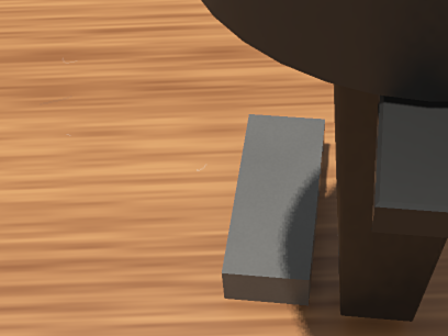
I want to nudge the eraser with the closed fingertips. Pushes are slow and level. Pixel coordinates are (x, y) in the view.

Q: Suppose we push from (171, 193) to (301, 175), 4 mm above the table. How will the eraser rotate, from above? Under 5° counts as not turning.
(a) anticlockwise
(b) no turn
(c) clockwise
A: c
